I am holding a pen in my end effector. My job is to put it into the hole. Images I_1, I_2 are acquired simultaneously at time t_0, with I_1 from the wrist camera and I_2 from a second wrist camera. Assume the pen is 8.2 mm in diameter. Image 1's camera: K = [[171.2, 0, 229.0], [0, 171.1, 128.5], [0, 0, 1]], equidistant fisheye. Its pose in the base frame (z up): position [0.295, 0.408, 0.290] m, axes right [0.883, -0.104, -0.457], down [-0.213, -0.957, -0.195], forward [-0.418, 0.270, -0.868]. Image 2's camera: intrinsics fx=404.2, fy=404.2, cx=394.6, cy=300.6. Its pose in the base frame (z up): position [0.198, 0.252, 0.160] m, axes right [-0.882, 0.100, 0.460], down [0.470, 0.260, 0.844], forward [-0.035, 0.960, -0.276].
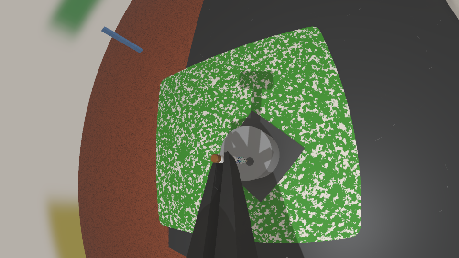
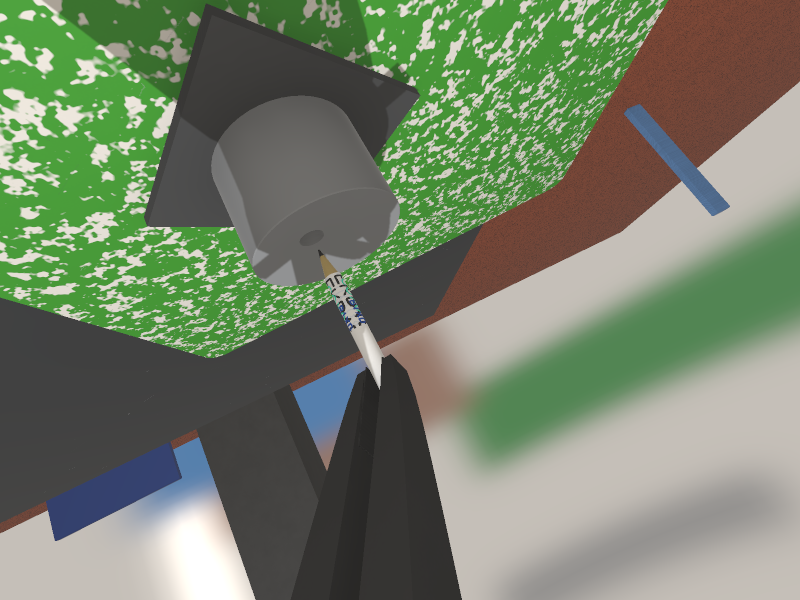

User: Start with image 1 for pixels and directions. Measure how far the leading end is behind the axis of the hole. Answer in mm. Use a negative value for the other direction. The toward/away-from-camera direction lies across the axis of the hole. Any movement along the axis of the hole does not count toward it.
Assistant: 0.4
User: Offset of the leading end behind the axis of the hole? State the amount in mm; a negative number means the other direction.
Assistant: 0.4
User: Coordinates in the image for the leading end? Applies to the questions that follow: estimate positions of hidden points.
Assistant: (247, 160)
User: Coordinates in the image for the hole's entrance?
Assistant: (249, 161)
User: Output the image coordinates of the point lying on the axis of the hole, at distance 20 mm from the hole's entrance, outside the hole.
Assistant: (244, 161)
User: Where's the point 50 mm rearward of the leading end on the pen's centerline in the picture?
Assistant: (231, 159)
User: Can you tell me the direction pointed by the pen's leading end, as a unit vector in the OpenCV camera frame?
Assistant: [0.46, 0.19, 0.86]
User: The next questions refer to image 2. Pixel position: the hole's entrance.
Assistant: (311, 238)
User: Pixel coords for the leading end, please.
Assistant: (318, 250)
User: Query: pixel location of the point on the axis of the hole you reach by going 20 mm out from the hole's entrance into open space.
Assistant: (329, 272)
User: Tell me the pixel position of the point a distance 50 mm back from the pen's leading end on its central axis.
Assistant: (365, 341)
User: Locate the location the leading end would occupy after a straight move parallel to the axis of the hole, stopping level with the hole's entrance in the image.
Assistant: (312, 238)
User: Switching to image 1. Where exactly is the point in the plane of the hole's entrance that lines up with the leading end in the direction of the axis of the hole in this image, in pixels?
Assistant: (249, 161)
